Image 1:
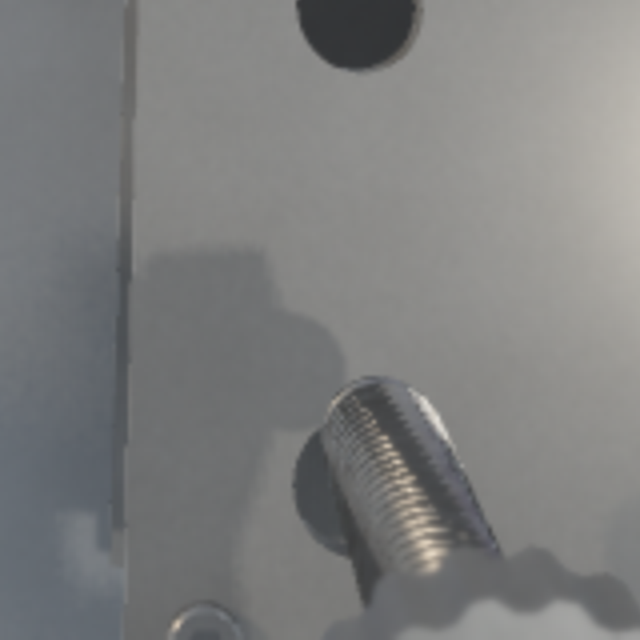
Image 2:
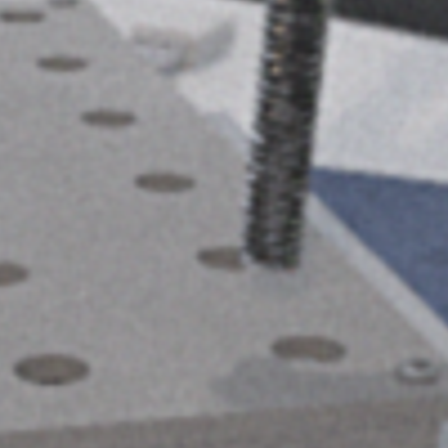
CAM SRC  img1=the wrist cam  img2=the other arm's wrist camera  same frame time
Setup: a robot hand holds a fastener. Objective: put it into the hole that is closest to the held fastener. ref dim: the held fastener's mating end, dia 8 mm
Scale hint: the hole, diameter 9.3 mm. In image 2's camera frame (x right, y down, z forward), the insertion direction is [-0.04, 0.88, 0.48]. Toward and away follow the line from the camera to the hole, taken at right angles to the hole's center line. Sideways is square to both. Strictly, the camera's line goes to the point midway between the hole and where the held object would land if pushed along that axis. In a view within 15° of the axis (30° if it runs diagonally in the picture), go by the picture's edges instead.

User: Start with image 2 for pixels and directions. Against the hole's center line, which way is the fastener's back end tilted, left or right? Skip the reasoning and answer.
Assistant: Right
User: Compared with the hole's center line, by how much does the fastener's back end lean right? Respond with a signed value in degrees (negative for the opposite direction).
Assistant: 3
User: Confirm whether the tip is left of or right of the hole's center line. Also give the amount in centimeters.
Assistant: 0.55 cm left
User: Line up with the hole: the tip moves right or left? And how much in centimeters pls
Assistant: 0.55 cm right
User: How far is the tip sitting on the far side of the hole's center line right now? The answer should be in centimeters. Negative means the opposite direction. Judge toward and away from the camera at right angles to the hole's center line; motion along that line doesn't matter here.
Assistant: -0.23
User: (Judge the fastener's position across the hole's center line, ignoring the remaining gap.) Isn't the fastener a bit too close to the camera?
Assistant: Yes
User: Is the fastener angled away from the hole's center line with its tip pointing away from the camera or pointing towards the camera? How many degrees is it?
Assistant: 1° away
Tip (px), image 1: (381, 438)
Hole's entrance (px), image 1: (359, 487)
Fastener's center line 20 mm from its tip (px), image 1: (421, 547)
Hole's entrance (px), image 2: (308, 349)
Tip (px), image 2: (268, 262)
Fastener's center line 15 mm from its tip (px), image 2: (282, 141)
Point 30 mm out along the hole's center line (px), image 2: (325, 109)
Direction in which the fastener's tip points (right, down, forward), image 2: [-0.09, 0.86, 0.50]
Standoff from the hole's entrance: 1.17 cm
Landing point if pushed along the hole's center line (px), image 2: (262, 353)
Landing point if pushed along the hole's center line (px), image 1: (355, 394)
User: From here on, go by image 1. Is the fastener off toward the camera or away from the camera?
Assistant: toward the camera
